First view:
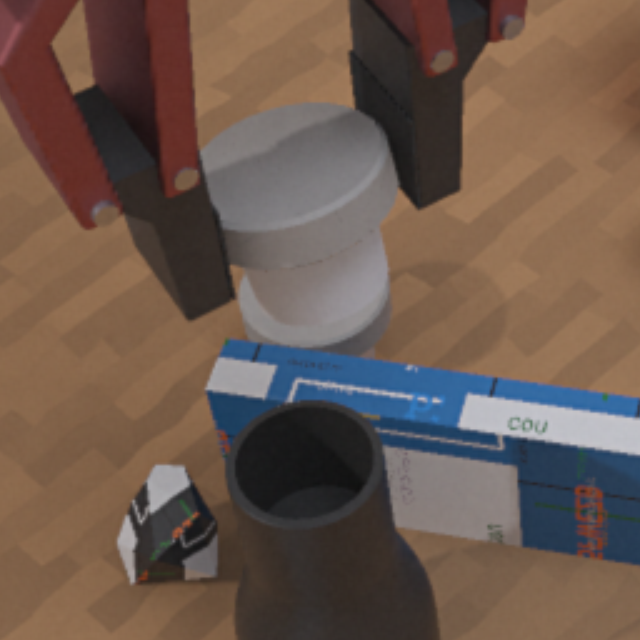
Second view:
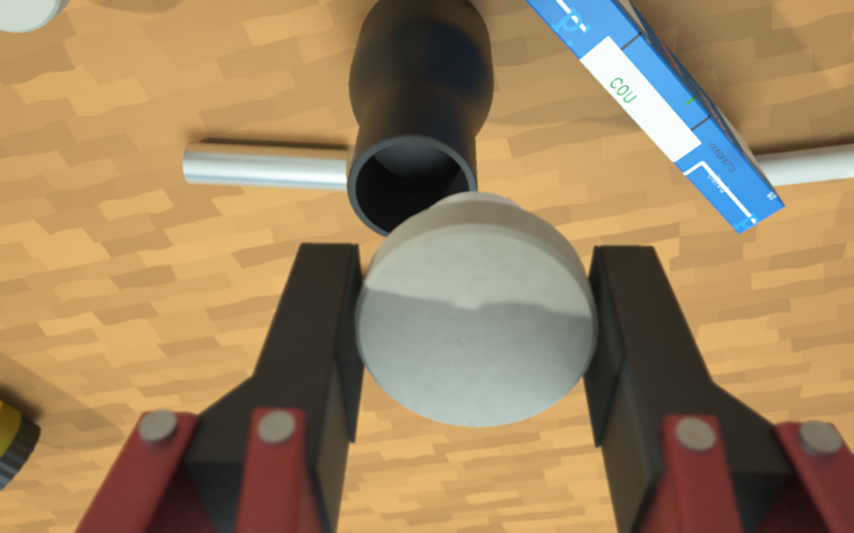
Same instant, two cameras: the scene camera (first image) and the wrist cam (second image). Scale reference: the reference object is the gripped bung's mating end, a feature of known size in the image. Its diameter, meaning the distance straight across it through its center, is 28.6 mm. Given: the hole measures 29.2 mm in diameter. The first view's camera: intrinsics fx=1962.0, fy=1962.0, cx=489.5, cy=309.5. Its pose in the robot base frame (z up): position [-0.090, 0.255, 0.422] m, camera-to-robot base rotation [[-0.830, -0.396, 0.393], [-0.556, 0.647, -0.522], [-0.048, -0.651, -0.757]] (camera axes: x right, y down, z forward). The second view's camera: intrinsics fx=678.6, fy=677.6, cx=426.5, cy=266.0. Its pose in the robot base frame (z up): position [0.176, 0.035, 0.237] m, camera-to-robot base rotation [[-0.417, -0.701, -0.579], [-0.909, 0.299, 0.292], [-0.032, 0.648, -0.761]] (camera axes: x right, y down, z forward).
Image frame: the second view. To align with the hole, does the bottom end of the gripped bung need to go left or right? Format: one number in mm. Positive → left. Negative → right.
14.8
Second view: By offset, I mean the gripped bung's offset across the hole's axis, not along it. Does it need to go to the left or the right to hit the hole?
left
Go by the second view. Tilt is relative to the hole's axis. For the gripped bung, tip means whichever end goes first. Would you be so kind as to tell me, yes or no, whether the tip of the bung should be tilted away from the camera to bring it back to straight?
No
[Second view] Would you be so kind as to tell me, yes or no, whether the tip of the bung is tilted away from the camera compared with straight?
Yes
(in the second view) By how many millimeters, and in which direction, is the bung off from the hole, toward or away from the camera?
11.0 mm toward the camera
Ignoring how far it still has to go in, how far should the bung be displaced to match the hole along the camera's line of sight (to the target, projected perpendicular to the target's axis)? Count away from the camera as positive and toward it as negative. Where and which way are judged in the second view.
+11.0 mm
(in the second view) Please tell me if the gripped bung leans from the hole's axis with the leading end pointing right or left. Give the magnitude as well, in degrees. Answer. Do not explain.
right, 2.4 degrees
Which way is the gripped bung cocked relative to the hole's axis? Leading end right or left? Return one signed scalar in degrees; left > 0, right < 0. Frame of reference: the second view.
-2.4
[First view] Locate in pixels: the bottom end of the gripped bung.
[322, 281]
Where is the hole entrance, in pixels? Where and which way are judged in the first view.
[304, 461]
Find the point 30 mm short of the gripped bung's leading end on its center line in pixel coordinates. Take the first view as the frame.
[284, 161]
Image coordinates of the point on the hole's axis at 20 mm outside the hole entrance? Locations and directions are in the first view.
[292, 402]
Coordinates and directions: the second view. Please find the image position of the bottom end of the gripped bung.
[475, 253]
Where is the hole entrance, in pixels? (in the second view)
[412, 192]
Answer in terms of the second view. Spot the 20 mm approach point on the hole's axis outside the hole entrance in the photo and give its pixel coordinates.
[408, 241]
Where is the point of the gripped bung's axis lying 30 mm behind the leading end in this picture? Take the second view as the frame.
[474, 336]
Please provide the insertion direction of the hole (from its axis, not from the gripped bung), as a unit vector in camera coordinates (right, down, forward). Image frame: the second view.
[0.03, -0.65, 0.76]
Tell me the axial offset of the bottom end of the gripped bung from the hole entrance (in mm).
37.2 mm
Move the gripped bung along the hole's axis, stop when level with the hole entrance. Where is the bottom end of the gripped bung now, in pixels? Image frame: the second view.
[472, 157]
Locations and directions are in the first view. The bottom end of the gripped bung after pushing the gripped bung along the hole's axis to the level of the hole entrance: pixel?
[341, 396]
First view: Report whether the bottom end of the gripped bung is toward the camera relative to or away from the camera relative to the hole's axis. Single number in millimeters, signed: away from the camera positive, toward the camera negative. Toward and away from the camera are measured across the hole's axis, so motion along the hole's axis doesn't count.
15.3
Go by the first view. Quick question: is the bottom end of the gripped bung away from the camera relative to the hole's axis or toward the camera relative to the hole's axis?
away
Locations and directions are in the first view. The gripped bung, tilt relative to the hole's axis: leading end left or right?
right
